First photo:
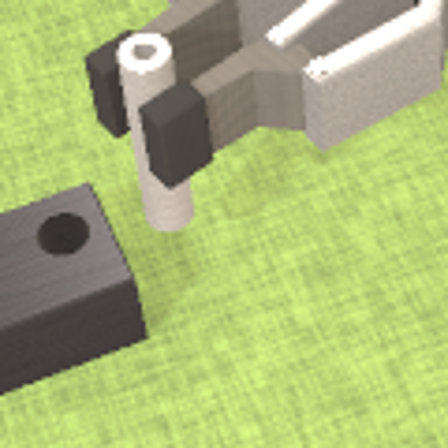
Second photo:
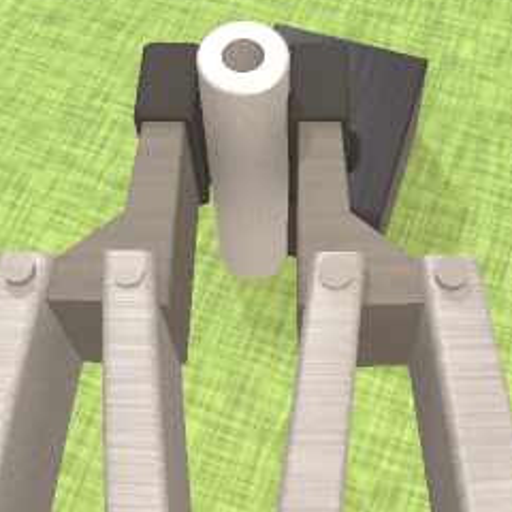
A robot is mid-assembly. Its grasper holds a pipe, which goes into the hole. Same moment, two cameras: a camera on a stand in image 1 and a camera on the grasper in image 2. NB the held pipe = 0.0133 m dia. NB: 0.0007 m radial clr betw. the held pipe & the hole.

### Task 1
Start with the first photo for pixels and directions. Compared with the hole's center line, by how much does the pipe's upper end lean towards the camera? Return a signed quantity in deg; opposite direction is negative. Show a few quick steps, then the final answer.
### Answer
Tip at (169, 212)
50 mm back along its center line: (149, 85)
If it were straight, that would be at (148, 90)
The difference has a component of 4.3 px away from the camera
At about 2.97 px/mm, that's 4.3 / 2.97 = 1.4 mm
Its upper end leans asin(1.4 / 50) = 2° that way, so its tip points towards the camera
Answer: -2

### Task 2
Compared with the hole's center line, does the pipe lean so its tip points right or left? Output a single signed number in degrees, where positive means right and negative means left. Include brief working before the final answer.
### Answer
Tip at (169, 212)
50 mm back along its center line: (149, 85)
If it were straight, that would be at (148, 90)
The difference has a component of 2.2 px right
At about 4.03 px/mm, that's 2.2 / 4.03 = 0.5 mm
Its upper end leans asin(0.5 / 50) = 1° that way, so its tip points left
Answer: -1

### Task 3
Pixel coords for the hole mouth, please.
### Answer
(63, 234)

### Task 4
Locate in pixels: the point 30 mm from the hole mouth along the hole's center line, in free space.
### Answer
(45, 164)

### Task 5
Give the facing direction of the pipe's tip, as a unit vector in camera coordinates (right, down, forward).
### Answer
[0.02, 0.65, 0.76]

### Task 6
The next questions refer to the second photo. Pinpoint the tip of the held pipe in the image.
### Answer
(253, 249)

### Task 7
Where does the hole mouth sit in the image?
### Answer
(329, 150)

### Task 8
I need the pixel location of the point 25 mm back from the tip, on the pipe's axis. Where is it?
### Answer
(249, 186)

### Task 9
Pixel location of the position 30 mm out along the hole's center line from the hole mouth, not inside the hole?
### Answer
(332, 62)

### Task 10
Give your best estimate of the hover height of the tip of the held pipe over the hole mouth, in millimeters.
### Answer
2.2

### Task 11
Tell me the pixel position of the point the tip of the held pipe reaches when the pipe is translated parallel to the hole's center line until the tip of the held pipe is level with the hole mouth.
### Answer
(254, 254)

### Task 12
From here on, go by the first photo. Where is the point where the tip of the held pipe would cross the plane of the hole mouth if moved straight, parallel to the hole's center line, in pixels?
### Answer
(170, 217)

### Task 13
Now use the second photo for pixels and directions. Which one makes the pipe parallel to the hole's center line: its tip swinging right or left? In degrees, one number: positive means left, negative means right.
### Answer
-1
